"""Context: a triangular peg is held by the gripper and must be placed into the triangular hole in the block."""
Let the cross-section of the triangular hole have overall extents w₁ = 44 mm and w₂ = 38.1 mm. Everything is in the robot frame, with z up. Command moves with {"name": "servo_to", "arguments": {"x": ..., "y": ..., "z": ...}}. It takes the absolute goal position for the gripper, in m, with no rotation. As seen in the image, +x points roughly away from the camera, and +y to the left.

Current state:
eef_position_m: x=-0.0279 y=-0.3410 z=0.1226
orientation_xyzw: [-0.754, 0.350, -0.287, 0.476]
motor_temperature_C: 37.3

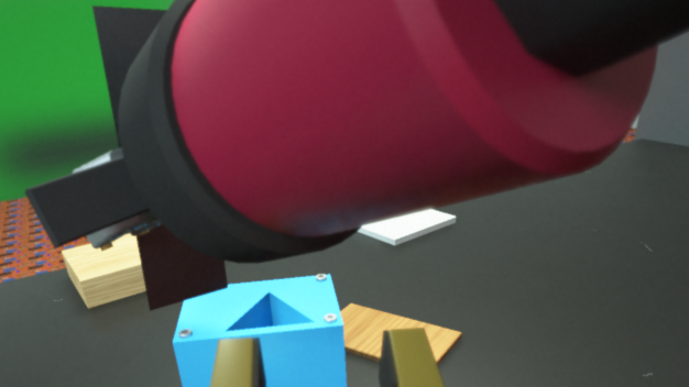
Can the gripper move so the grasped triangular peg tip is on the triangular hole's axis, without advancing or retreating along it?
{"name": "servo_to", "arguments": {"x": -0.0234, "y": -0.3824, "z": 0.1226}}
